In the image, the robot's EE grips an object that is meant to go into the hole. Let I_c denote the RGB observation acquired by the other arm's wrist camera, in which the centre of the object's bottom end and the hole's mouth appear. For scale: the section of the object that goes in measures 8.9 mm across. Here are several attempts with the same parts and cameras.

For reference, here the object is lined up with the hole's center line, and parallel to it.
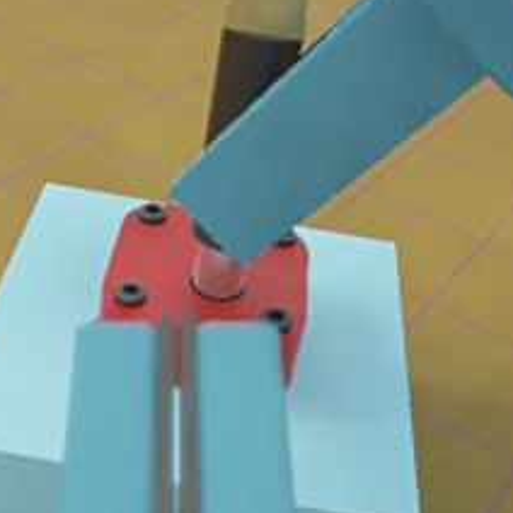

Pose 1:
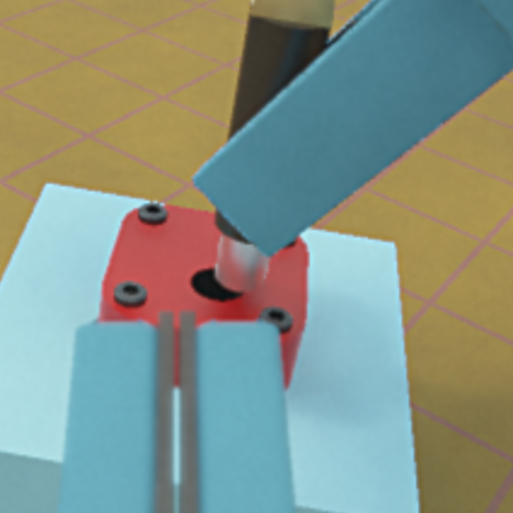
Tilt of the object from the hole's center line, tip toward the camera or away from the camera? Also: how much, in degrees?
0 degrees
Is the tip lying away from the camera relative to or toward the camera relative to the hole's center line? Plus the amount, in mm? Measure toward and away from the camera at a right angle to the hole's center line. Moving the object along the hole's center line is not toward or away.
0.5 mm toward
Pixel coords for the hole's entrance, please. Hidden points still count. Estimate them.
(217, 284)
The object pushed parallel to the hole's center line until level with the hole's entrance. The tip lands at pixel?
(237, 290)

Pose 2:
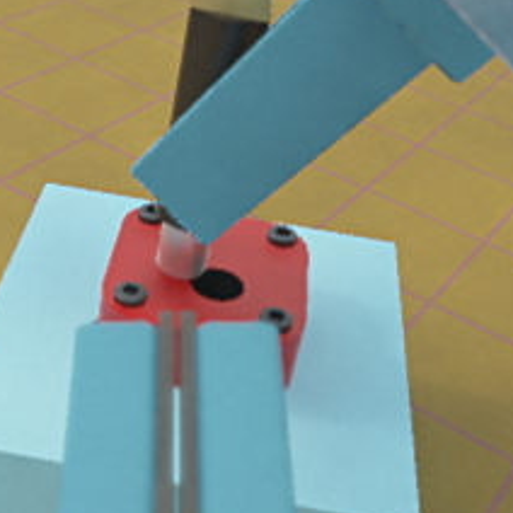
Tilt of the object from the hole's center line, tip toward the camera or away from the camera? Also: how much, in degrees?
0 degrees
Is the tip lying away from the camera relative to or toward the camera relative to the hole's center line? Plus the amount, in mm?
2.0 mm away
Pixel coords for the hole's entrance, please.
(217, 284)
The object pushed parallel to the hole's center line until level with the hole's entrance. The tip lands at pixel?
(179, 271)

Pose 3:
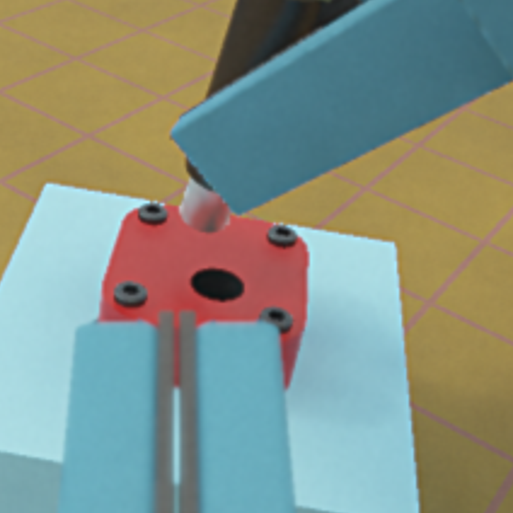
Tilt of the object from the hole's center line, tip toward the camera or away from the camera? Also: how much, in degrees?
10 degrees away
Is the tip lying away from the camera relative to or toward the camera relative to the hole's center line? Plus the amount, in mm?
6.0 mm away
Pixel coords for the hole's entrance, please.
(217, 284)
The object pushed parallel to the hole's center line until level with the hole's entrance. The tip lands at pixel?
(196, 260)

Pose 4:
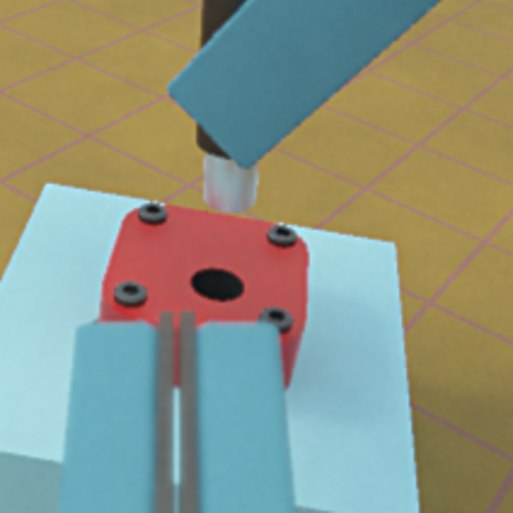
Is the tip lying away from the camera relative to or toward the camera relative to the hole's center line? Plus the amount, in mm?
1.8 mm away
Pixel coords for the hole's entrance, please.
(217, 284)
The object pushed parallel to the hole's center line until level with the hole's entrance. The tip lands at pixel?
(215, 277)

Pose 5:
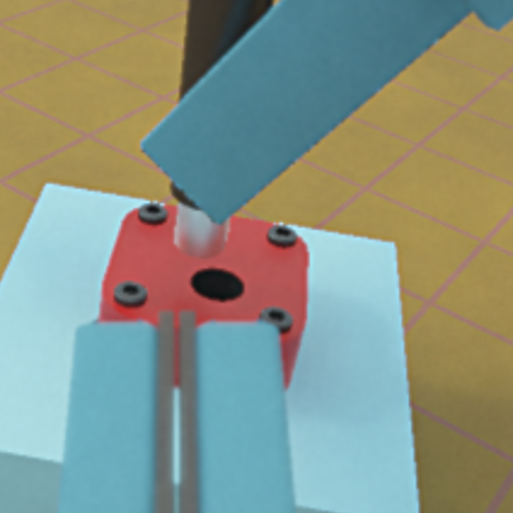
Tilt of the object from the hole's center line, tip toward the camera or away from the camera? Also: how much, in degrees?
3 degrees away
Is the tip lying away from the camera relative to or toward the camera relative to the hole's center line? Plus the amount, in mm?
0.5 mm toward
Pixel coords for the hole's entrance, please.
(217, 284)
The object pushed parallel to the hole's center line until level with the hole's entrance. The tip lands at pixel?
(193, 282)

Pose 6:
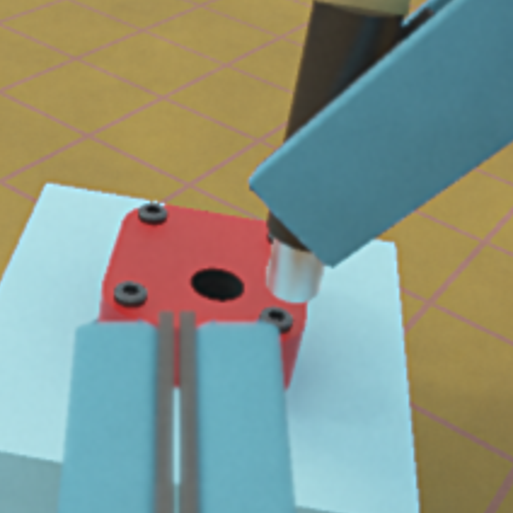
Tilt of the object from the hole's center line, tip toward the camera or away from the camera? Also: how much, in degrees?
1 degree away
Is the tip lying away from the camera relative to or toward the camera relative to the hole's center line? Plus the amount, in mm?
10.8 mm toward
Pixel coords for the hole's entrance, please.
(217, 284)
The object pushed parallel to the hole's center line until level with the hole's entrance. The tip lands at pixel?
(279, 337)
